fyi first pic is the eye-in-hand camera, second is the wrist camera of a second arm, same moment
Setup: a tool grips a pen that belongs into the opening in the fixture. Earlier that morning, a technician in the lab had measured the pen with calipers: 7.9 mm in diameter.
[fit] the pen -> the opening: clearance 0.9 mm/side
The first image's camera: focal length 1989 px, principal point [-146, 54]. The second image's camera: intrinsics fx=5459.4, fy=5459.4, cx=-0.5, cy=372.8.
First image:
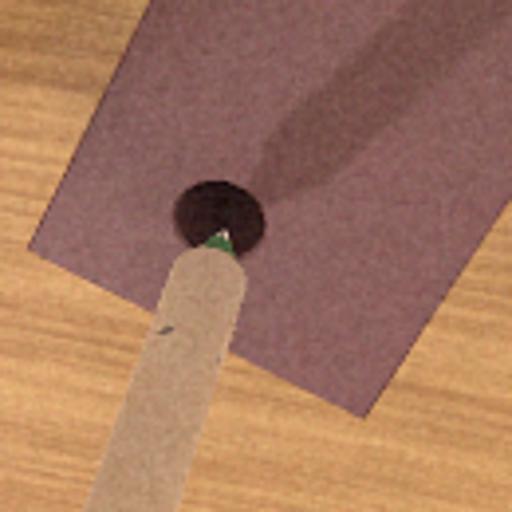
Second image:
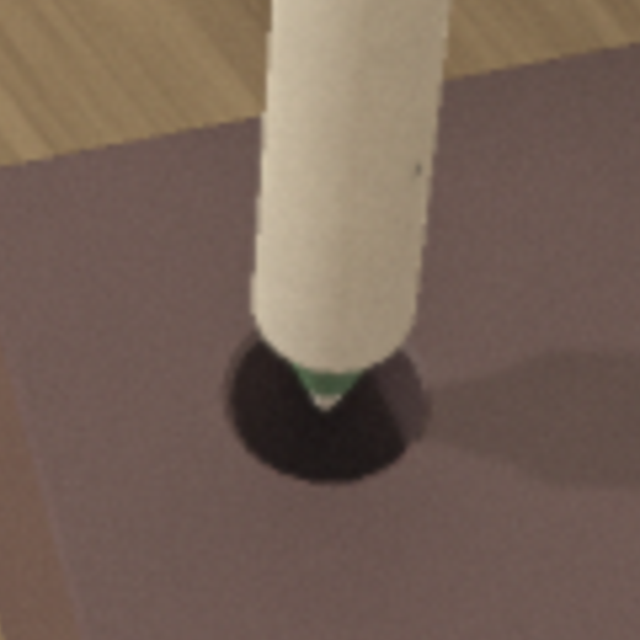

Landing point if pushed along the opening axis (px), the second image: [324, 412]
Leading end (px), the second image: [325, 402]
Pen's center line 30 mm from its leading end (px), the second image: [355, 66]
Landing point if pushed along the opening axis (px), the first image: [225, 228]
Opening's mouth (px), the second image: [327, 395]
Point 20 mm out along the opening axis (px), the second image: [347, 179]
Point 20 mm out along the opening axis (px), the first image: [184, 321]
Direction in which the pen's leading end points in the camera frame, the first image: [0.33, -0.44, 0.84]
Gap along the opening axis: 1.0 mm
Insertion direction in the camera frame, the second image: [0.01, 0.52, 0.86]
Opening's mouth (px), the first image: [219, 221]
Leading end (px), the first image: [224, 233]

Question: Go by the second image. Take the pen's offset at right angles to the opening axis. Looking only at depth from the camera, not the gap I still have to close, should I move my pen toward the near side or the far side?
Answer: Toward the far side.
